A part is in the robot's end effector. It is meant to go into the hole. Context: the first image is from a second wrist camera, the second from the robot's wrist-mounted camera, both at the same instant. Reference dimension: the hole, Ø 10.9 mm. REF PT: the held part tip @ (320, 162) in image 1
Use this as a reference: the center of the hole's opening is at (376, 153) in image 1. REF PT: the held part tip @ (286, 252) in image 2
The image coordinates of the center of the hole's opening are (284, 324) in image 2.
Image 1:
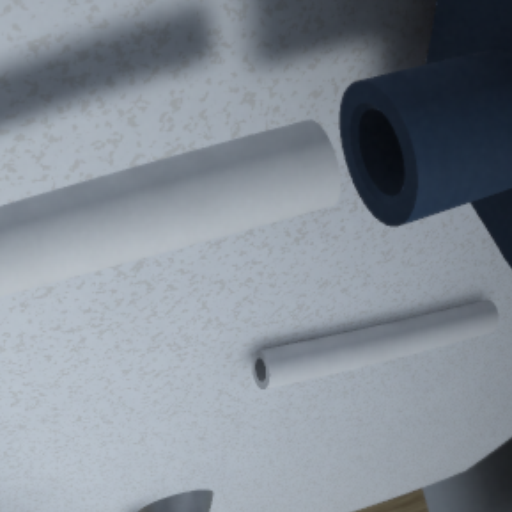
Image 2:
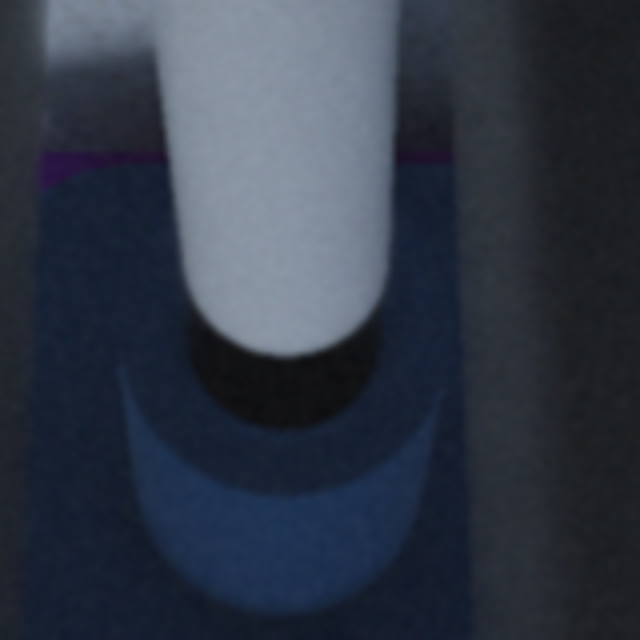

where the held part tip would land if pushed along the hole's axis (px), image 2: (284, 306)
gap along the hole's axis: 8.6 mm
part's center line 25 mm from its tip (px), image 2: (276, 40)
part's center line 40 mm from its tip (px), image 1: (23, 245)
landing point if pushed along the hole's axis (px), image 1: (372, 148)
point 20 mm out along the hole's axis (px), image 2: (288, 192)

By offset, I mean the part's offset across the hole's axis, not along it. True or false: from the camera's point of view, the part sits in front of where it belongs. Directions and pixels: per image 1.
False

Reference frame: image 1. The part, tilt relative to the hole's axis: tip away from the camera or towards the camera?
towards

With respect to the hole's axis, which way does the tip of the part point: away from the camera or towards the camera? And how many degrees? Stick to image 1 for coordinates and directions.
towards, 3°

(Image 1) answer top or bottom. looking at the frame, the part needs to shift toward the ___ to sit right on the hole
bottom

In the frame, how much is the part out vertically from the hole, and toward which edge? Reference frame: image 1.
0.8 mm, toward the top edge

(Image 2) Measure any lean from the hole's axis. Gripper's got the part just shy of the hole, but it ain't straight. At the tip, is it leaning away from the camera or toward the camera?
Toward

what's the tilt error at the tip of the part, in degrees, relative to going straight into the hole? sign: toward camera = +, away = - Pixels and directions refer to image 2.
+2°
